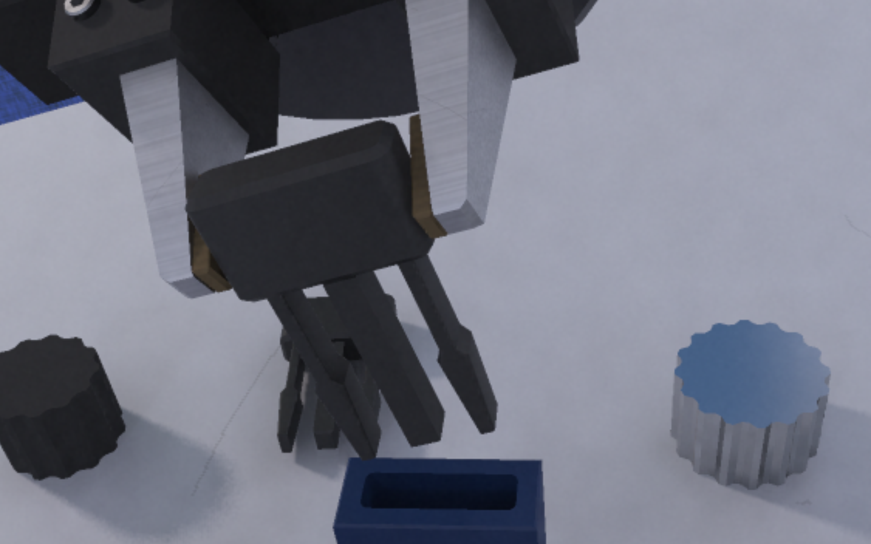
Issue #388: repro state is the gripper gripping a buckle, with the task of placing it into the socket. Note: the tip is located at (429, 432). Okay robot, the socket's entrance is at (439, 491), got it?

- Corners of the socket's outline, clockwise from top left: (366, 472), (518, 474), (515, 510), (358, 507)
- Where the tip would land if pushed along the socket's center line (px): (438, 491)

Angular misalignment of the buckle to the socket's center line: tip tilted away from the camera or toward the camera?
Toward

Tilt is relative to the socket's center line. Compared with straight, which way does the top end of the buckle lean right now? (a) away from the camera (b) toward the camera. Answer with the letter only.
a

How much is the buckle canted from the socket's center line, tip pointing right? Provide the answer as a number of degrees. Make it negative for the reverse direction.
15.2

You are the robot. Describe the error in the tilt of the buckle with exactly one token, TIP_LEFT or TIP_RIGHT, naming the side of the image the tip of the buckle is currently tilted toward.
TIP_RIGHT

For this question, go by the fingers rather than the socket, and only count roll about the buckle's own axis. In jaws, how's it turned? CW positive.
-1.7°

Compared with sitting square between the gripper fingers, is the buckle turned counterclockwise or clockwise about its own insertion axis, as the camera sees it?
Counterclockwise

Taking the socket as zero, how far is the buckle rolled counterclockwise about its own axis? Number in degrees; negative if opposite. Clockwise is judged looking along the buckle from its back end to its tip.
1.7

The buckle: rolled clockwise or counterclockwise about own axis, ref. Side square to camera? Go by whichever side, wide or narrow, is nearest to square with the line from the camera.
Clockwise
